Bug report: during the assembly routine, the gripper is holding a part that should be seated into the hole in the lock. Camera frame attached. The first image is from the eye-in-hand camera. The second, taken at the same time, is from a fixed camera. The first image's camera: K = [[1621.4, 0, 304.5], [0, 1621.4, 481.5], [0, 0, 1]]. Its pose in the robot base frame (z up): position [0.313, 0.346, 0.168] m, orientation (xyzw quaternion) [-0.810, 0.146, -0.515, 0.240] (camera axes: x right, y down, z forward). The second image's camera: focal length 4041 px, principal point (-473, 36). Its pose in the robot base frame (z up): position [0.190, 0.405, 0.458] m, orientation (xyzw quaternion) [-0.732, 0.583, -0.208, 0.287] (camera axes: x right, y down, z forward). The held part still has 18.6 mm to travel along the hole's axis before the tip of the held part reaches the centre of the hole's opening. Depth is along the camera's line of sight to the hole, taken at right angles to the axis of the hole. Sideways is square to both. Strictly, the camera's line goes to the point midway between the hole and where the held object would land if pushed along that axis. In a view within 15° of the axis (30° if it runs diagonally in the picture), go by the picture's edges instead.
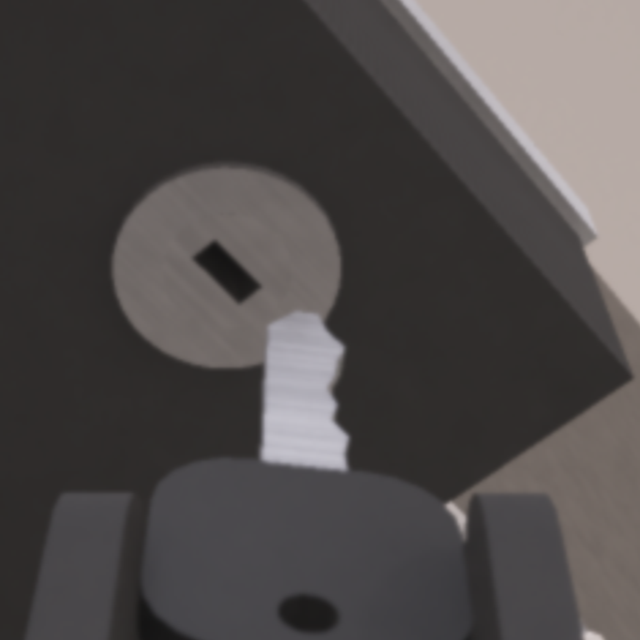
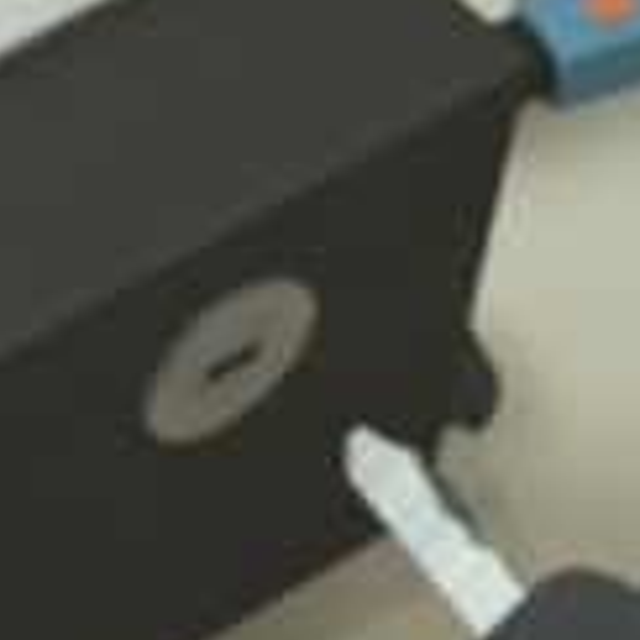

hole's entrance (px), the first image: (227, 272)
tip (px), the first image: (304, 326)
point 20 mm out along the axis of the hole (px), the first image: (229, 386)
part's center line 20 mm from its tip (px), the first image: (304, 452)
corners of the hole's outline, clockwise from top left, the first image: (191, 257), (214, 238), (262, 286), (239, 304)
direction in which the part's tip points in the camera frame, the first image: [0.00, -0.55, 0.83]
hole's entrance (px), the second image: (231, 363)
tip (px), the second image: (360, 436)
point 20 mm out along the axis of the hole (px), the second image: (356, 495)
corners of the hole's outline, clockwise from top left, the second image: (206, 369), (259, 339), (256, 357), (204, 386)
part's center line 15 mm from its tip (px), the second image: (451, 545)
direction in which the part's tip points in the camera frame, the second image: [-0.47, -0.65, 0.59]
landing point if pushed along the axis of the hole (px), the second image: (242, 313)
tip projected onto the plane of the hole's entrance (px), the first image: (295, 223)
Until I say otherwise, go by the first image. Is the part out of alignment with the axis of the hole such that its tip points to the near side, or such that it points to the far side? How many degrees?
3.4° to the far side
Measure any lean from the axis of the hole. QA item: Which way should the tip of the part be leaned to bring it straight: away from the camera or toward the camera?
The tip should be leaned 3.4° toward the camera.
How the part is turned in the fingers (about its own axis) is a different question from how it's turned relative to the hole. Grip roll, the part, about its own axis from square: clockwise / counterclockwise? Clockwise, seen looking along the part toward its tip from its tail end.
clockwise
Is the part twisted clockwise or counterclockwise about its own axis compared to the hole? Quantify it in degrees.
42.1° counterclockwise
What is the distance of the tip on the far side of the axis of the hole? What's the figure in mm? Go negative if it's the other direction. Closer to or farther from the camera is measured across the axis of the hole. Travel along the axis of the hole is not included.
-4.8
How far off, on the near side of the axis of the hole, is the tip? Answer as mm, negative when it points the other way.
4.8
